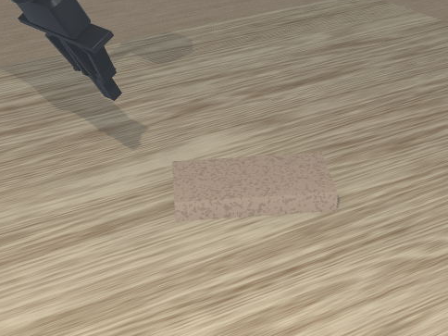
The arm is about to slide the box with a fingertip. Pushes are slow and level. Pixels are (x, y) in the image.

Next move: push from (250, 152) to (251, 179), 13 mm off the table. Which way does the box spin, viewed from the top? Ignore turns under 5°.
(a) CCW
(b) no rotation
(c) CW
b
